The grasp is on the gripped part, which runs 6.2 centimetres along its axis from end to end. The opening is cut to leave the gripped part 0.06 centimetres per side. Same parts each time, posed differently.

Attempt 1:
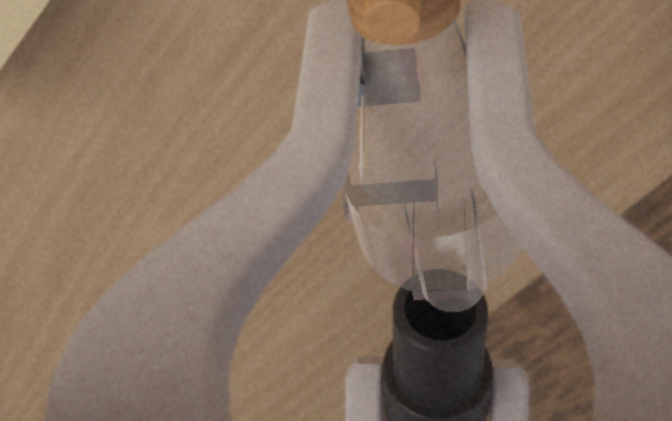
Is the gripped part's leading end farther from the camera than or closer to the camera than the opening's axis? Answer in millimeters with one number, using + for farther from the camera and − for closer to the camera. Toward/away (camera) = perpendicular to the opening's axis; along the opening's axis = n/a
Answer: 1.0

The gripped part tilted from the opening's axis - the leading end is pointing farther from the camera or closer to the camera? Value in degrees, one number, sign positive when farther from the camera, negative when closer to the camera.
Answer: 2

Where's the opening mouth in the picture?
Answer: (440, 307)

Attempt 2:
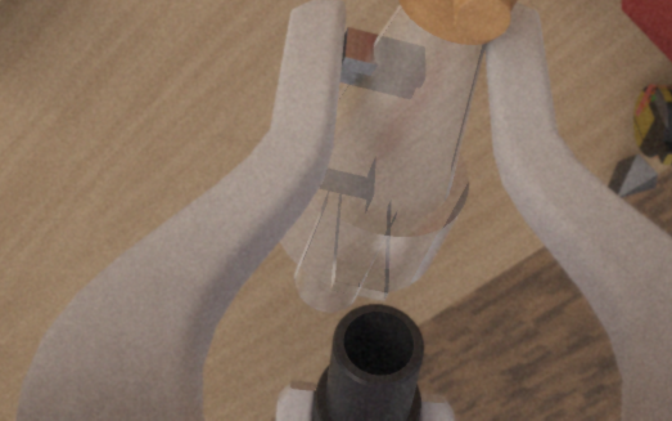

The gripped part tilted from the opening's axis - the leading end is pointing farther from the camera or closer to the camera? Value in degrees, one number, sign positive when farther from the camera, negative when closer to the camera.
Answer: -2

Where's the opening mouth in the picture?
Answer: (378, 342)

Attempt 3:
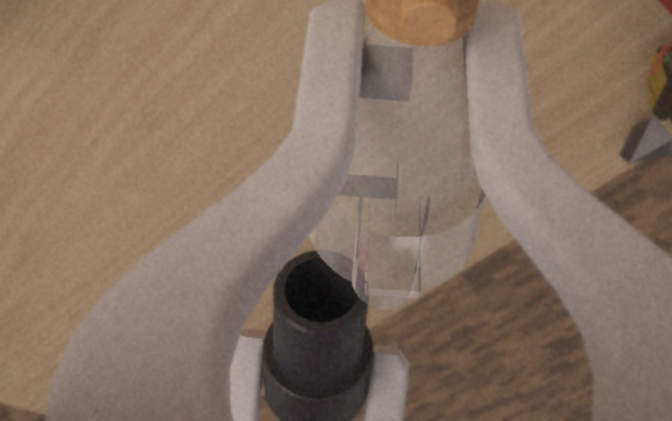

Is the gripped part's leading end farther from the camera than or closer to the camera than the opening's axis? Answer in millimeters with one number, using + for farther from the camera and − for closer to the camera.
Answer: 0.8

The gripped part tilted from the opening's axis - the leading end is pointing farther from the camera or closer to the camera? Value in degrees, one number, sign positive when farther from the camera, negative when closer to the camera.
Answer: 0

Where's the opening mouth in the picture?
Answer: (321, 289)
